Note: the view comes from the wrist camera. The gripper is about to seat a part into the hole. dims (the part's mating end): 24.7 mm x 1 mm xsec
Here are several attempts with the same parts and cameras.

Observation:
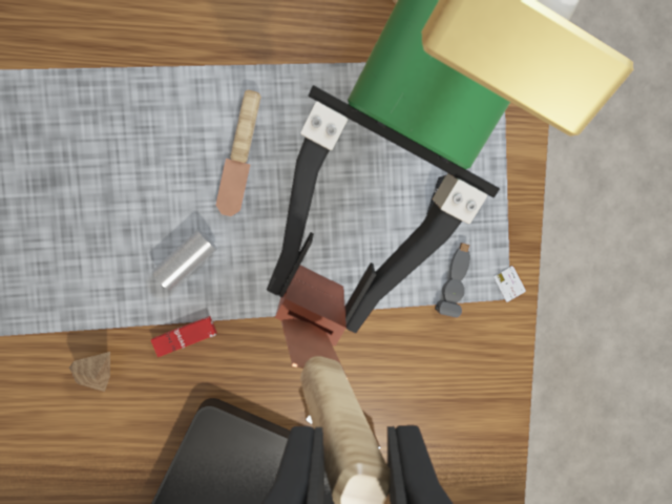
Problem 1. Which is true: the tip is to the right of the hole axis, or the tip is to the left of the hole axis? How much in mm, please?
left, 4.6 mm
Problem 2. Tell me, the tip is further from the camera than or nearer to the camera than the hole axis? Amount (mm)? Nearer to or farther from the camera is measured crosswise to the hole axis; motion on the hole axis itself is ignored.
nearer, 0.8 mm
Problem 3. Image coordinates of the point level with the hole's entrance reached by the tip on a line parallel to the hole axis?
(302, 320)

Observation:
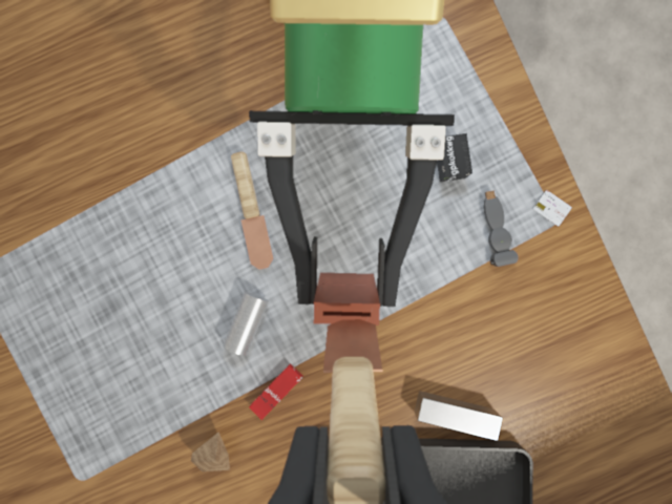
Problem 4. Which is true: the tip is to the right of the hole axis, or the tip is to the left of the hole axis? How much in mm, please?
right, 2.5 mm
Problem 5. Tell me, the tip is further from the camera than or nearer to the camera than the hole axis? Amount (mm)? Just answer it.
further, 0.2 mm
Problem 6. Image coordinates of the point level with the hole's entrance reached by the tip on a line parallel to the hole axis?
(351, 314)

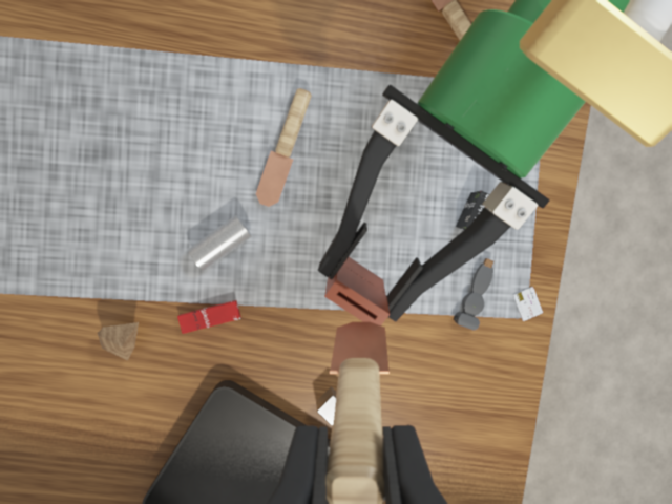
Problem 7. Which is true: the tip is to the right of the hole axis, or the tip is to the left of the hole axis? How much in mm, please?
right, 2.0 mm
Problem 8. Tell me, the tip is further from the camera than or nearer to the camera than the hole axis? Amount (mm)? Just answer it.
further, 3.2 mm
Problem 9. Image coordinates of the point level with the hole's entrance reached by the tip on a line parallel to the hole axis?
(360, 311)

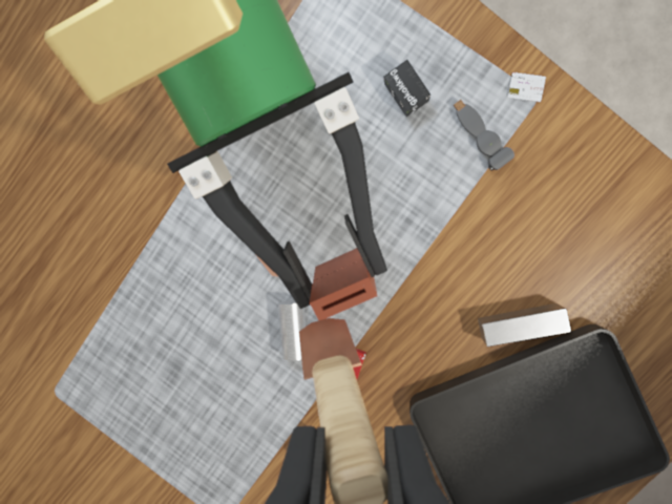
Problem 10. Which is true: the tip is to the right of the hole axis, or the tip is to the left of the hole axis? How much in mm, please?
left, 11.9 mm
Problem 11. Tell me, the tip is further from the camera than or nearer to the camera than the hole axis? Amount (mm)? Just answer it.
further, 5.9 mm
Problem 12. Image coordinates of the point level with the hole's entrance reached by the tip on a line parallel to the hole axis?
(321, 308)

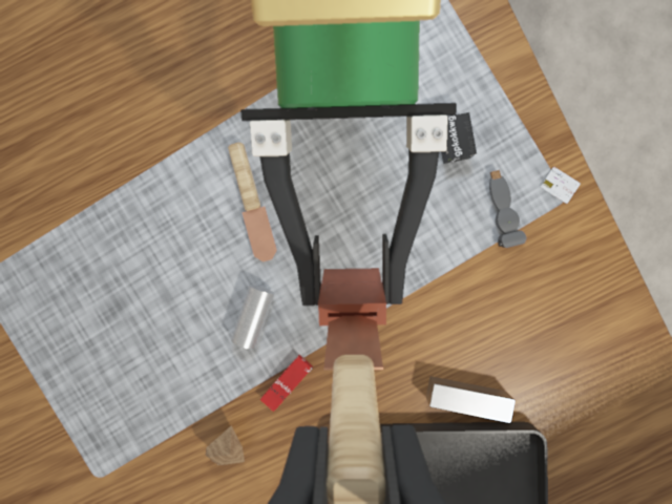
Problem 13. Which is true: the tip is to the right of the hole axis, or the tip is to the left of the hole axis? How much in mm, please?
0.0 mm
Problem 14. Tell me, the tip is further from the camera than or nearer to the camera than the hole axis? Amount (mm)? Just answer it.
0.0 mm
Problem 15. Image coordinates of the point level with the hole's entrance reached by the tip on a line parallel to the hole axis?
(352, 314)

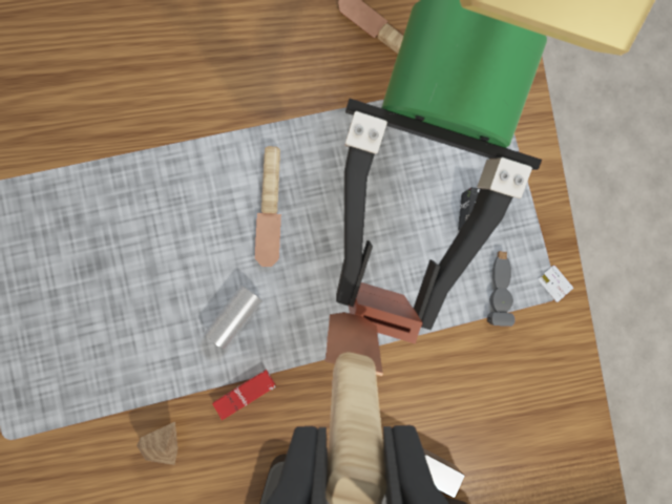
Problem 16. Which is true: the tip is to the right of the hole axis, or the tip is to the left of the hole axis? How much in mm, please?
left, 15.8 mm
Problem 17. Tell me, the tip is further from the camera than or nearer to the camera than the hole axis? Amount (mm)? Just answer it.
nearer, 10.3 mm
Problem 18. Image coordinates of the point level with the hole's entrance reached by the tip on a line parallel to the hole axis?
(352, 314)

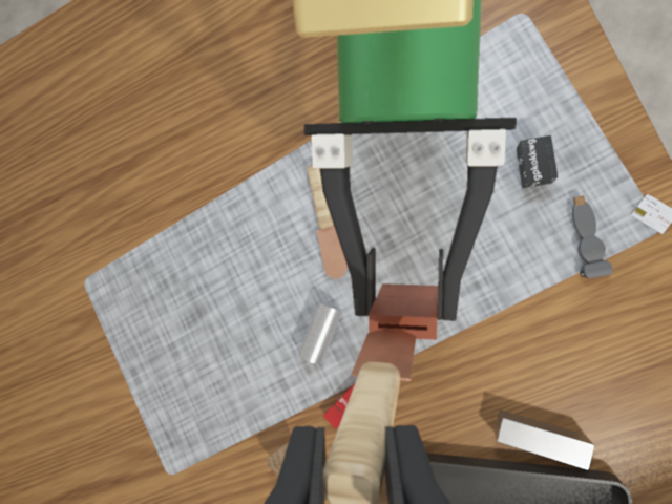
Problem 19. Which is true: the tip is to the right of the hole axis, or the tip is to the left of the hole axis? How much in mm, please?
left, 4.3 mm
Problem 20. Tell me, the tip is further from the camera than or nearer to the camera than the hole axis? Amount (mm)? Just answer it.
further, 1.3 mm
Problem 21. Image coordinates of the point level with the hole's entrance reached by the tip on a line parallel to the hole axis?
(393, 327)

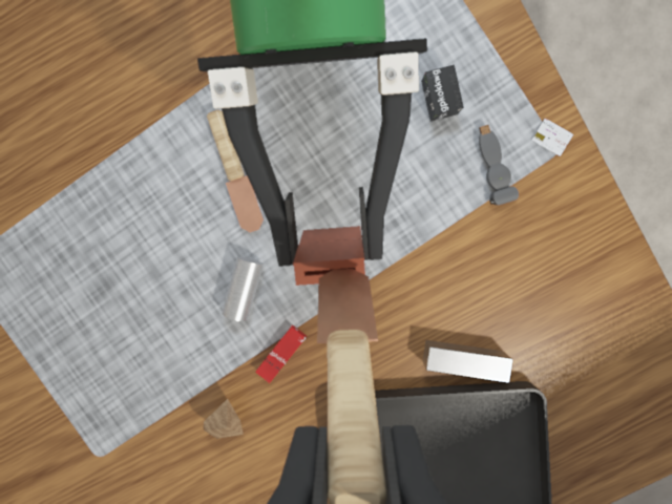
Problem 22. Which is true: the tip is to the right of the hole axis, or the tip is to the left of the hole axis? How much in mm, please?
right, 6.8 mm
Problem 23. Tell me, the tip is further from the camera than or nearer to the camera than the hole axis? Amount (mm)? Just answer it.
nearer, 1.8 mm
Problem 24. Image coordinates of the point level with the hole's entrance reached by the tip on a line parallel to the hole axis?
(343, 269)
